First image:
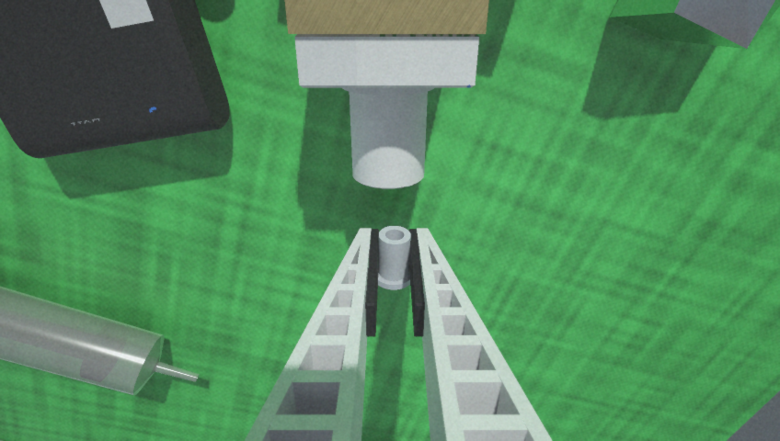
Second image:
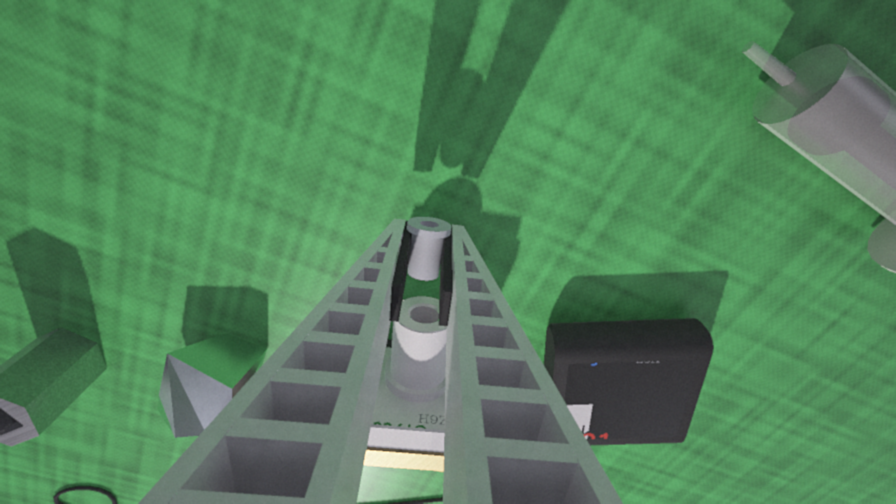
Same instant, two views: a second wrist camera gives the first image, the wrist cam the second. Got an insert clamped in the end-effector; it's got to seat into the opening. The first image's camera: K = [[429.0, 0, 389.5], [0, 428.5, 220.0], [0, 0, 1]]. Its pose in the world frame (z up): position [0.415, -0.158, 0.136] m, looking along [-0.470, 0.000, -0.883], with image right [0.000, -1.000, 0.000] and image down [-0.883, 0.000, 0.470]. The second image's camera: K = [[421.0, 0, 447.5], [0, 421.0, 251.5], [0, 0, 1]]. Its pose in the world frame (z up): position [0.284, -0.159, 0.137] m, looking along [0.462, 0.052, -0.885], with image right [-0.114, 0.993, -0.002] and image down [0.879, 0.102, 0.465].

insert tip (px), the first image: (394, 234)
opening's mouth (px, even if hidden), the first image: (388, 174)
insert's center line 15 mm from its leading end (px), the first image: (393, 273)
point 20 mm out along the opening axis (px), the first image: (388, 235)
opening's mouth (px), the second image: (424, 313)
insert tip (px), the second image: (423, 273)
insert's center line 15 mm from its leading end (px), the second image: (429, 227)
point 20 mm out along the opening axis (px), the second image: (430, 261)
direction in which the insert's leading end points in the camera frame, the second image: [-0.14, 0.92, 0.37]
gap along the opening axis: 17.8 mm
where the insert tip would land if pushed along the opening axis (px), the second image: (418, 319)
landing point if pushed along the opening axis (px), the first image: (395, 179)

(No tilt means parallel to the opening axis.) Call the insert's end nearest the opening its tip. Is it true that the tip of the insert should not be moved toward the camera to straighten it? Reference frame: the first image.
Yes

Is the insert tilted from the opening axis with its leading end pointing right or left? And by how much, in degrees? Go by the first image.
right, 1°

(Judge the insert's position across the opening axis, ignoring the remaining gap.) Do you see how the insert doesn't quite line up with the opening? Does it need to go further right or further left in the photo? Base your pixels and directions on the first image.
It needs to go further left.

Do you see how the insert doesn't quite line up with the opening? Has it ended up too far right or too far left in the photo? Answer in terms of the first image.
It's ended up too far right.

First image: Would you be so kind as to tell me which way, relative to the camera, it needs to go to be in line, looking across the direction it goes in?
Away from the camera
